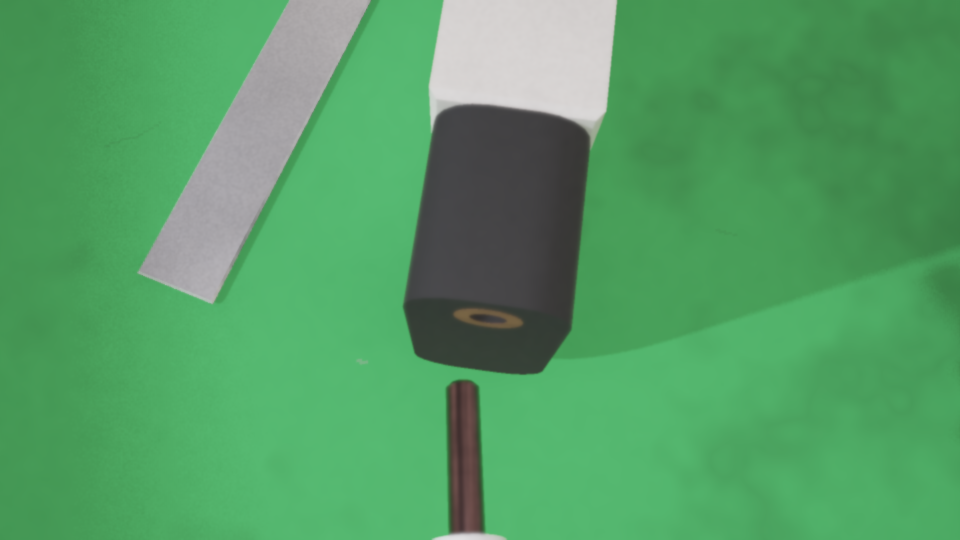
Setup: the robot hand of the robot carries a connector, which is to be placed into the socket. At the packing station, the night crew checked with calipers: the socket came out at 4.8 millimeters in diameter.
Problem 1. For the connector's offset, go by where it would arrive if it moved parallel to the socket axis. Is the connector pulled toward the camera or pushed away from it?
pulled

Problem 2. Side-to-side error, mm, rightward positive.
-2.0 mm

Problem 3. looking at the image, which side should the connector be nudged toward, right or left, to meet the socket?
right

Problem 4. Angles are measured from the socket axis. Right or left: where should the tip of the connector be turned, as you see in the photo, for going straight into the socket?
right

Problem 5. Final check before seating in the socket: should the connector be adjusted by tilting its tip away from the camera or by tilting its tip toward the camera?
It should be adjusted by tilting its tip 13° toward the camera.
